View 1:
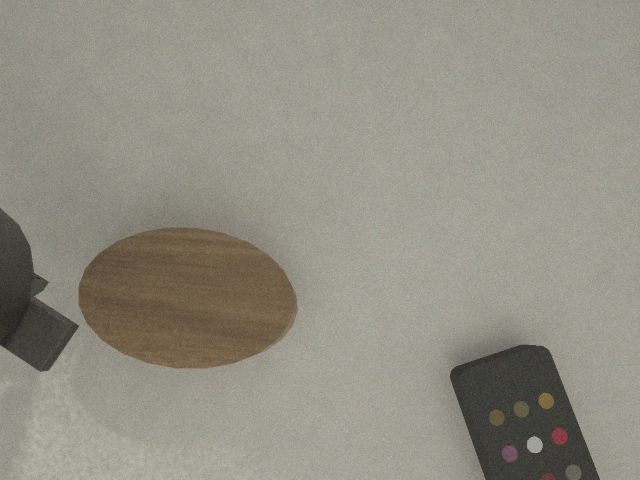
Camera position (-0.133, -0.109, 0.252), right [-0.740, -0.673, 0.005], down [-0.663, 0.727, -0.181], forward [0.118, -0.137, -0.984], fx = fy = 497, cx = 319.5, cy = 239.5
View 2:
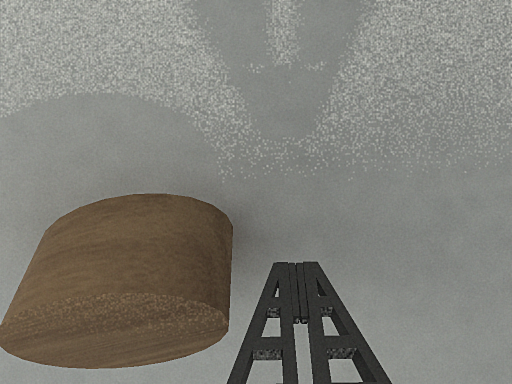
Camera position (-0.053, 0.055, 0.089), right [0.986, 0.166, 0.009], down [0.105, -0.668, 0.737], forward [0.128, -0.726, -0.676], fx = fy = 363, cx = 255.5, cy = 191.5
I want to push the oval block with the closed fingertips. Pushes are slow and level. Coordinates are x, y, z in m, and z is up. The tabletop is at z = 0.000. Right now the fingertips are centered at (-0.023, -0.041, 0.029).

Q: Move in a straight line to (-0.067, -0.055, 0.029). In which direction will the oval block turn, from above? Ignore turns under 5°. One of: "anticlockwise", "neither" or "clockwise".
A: anticlockwise

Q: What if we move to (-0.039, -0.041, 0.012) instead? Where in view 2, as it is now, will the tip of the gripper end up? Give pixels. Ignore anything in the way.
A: (247, 218)

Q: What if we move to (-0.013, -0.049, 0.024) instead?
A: (316, 267)
